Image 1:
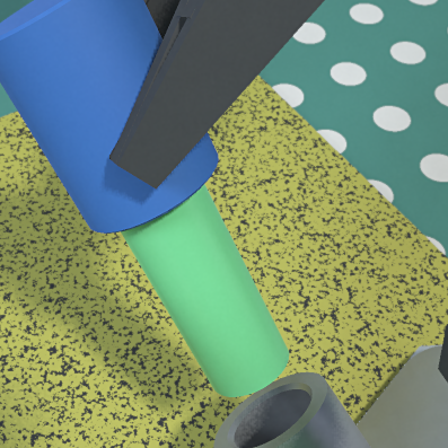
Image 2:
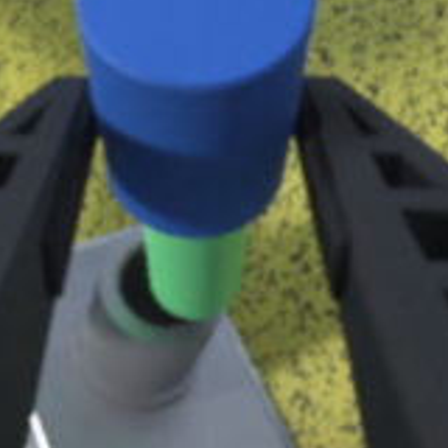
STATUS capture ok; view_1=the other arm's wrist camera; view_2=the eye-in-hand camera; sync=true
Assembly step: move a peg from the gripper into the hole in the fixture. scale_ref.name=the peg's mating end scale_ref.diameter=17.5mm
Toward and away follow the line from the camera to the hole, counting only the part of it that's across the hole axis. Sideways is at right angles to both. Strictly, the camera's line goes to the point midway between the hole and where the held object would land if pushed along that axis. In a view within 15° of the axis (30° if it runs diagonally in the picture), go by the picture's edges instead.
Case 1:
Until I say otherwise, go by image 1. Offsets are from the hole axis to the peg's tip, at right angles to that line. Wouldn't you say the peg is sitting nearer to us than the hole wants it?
No
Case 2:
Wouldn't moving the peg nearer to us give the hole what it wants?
Yes
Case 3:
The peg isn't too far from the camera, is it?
Yes, it is.
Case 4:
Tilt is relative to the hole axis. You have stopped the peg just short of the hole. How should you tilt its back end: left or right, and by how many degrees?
Left, 5°
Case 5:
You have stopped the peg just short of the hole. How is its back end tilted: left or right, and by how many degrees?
Right, 5°
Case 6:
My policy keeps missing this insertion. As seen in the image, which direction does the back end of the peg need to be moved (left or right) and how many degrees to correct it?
Left, 5 degrees
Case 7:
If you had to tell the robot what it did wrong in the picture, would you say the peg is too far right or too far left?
I'd say it's too far right.
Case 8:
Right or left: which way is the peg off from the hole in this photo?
It's off to the right.
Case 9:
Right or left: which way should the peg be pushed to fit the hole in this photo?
It should be pushed to the left.
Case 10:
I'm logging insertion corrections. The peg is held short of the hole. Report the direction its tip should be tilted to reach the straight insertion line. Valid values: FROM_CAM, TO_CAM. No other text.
TO_CAM
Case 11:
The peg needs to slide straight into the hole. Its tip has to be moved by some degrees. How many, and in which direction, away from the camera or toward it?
13 degrees, toward the camera.
